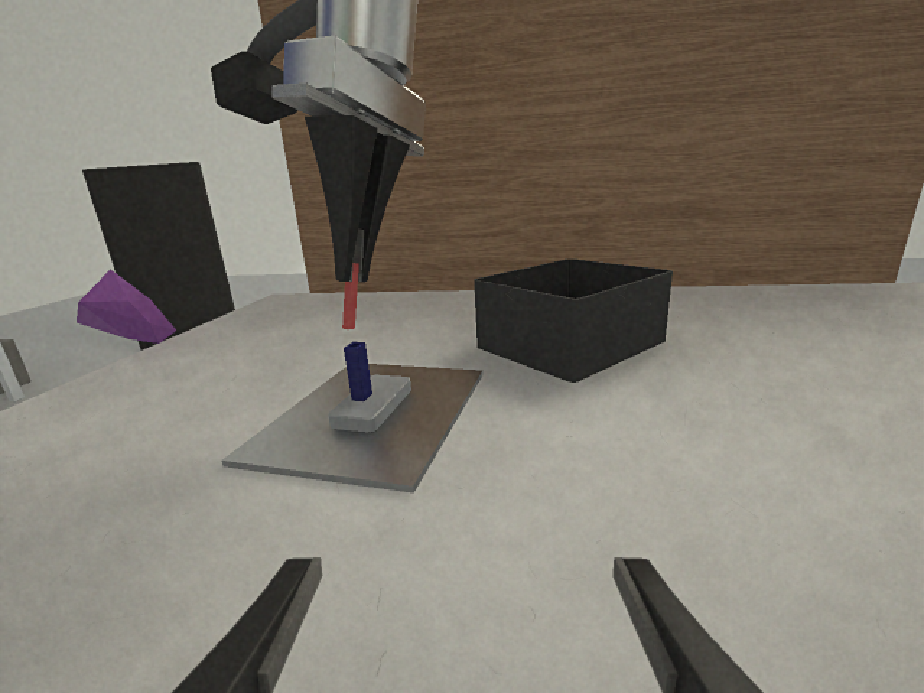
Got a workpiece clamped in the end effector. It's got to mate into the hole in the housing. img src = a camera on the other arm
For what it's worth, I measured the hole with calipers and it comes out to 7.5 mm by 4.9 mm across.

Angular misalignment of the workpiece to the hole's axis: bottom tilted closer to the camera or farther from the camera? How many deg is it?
6 degrees closer

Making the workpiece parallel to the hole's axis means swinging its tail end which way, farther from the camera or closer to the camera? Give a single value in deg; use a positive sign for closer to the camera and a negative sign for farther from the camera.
6

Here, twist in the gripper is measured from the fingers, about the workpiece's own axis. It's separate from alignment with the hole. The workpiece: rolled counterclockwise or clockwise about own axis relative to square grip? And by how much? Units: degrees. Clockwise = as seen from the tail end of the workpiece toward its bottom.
Can't tell exactly from this view: probably between 30 degrees clockwise and 29 degrees counterclockwise. A closer look or another angle would help.

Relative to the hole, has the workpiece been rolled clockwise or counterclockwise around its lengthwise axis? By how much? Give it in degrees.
Can't tell exactly from this view: somewhere between 30 degrees clockwise and 29 degrees counterclockwise. I'd look again from closer, or from another side.

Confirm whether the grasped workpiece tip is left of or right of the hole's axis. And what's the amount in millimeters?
2.1 mm left

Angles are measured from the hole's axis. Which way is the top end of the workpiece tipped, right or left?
It's tipped right.

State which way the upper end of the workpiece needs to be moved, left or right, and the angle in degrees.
Left, 11 degrees

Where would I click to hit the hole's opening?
[354, 344]

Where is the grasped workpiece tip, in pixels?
[348, 328]

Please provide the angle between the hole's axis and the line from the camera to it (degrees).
72

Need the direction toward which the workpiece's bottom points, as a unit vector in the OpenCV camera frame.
[-0.11, 0.97, 0.20]

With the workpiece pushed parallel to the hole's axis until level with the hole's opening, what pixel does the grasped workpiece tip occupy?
[351, 345]

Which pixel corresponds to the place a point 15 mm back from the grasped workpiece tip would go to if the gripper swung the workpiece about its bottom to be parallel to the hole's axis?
[345, 305]

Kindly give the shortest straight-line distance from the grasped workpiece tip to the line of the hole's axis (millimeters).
2.1
